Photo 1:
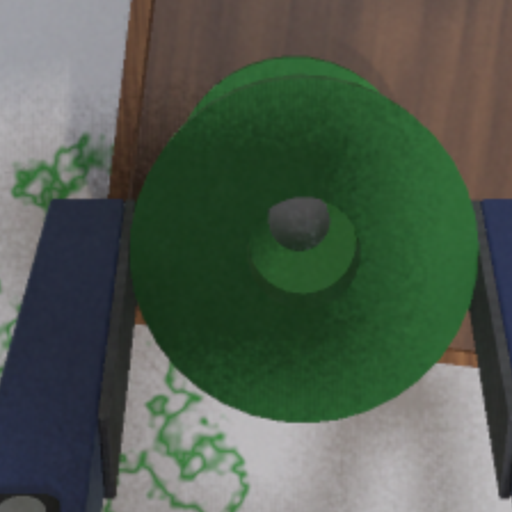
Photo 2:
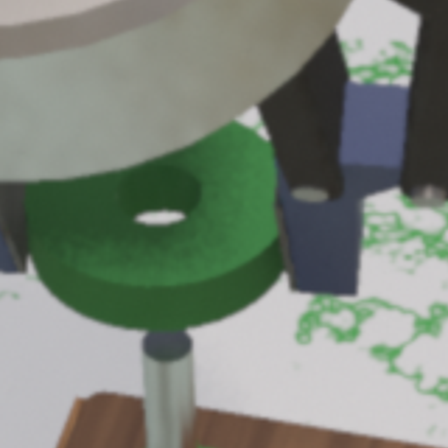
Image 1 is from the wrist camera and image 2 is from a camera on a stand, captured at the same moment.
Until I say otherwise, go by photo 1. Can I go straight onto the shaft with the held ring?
Yes. It's lined up and straight, so slide it straight on.
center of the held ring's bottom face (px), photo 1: (302, 240)
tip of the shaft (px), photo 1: (299, 221)
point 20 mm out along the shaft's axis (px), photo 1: (302, 246)
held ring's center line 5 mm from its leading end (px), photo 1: (303, 247)
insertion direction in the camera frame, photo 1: [0.00, -0.13, 0.99]
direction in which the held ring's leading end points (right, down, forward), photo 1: [0.00, -0.13, 0.99]
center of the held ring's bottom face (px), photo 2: (161, 241)
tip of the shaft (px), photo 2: (167, 344)
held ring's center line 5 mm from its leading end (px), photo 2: (160, 215)
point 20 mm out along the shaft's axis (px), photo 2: (161, 244)
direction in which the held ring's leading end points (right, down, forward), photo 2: [-0.01, 0.68, 0.74]
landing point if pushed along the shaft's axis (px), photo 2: (167, 340)
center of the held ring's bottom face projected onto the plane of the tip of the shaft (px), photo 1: (299, 215)
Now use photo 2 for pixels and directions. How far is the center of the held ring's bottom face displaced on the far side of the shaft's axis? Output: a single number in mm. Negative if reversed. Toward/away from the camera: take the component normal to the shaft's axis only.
1
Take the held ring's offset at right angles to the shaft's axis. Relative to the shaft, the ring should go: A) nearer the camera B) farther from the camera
A
